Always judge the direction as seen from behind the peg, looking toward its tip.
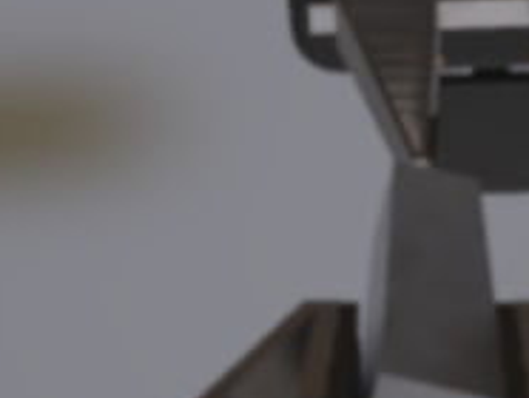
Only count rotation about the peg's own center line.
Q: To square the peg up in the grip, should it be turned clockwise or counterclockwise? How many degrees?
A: Counterclockwise, 14°
